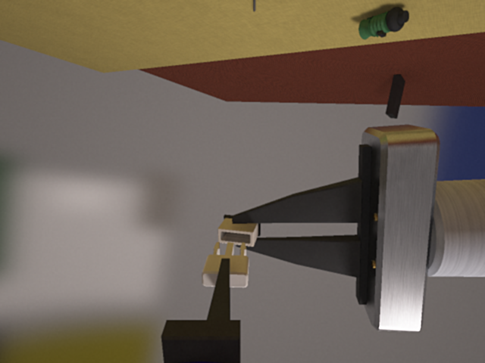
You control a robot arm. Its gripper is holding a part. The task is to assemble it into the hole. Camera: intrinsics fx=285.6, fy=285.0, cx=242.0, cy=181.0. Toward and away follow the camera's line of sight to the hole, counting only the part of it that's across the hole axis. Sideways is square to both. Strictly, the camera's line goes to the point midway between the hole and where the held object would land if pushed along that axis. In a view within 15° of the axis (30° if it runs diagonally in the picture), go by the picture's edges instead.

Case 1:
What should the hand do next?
Swing the part's back end 9° left and 5° away from the camera, pivoting on its tip. Then slide it straight in.
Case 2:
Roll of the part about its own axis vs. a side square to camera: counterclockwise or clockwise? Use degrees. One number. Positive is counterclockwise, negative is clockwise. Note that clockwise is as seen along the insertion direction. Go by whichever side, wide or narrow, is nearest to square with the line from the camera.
10
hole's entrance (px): (235, 237)
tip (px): (230, 246)
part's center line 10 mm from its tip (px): (229, 254)
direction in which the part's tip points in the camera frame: [0.05, -0.26, 0.96]
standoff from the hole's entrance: 13.7 mm
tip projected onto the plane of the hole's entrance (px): (235, 237)
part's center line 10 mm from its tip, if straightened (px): (226, 254)
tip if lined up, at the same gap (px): (230, 246)
